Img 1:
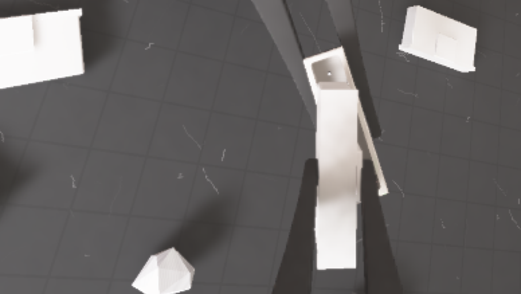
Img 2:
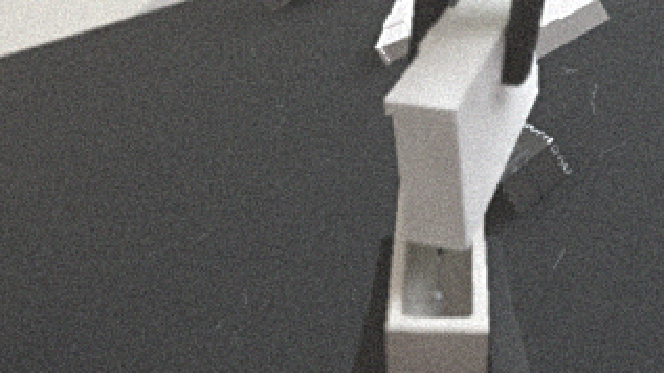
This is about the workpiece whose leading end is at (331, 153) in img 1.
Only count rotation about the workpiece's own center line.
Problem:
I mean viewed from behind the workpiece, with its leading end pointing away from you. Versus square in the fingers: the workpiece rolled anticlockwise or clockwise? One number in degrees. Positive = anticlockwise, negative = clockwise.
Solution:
-0.1
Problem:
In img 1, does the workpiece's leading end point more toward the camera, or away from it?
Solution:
Away
